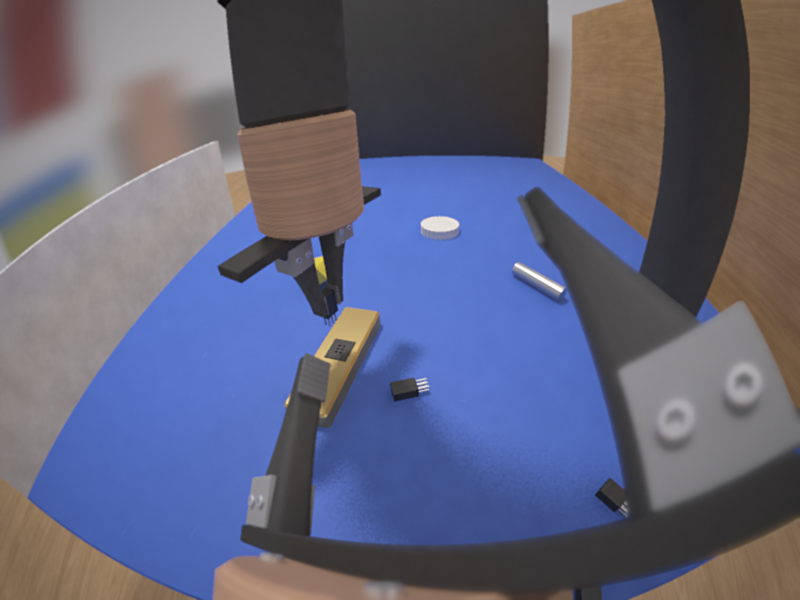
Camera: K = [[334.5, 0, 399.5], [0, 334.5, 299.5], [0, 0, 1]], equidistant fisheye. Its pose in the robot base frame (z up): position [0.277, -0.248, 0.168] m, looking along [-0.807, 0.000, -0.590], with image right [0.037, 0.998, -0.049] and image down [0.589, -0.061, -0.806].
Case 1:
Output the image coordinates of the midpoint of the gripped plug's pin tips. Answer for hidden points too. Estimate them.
[331, 322]
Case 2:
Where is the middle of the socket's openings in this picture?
[340, 348]
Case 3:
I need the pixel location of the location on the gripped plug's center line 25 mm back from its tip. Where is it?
[324, 293]
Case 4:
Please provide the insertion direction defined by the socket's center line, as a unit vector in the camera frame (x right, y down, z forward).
[0.05, 0.81, 0.59]
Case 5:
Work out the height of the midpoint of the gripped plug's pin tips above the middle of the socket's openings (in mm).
26 mm
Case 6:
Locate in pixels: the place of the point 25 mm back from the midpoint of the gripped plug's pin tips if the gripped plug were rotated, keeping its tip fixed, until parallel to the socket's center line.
[324, 293]
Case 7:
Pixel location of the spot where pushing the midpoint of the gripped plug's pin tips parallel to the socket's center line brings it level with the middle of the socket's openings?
[337, 348]
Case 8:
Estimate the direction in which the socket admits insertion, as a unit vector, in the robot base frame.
[0.00, 0.00, -1.00]
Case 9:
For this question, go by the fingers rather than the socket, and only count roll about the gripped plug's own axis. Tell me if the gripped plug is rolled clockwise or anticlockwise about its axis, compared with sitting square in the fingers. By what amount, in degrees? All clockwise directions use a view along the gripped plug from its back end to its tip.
Unclear from this view: somewhere between 23.0 degrees clockwise and 9.0 degrees anticlockwise. I'd look again from closer, or from another side.
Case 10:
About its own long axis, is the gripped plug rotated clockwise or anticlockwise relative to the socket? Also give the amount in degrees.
Hard to tell from this view: somewhere between 35.0 degrees clockwise and 3.0 degrees clockwise. A closer look or another angle would help.
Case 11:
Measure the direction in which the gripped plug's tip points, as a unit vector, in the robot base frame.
[0.00, 0.00, -1.00]
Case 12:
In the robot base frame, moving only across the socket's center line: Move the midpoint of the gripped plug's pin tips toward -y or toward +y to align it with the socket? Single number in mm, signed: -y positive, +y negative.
-2
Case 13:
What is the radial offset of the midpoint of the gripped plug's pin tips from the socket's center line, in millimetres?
2 mm
